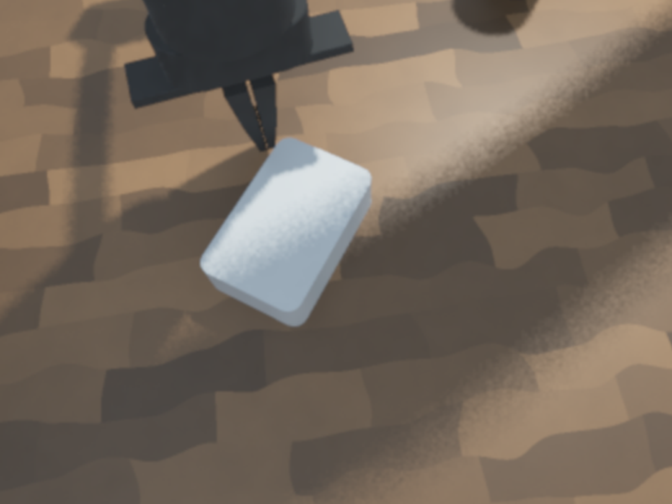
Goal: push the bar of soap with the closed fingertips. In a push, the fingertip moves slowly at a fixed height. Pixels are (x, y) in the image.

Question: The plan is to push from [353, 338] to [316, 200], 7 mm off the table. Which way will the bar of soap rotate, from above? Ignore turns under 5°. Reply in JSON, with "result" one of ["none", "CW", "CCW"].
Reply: {"result": "CCW"}

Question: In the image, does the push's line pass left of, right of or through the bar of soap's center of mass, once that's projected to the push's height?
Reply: Right of it

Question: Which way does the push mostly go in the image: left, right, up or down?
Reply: up
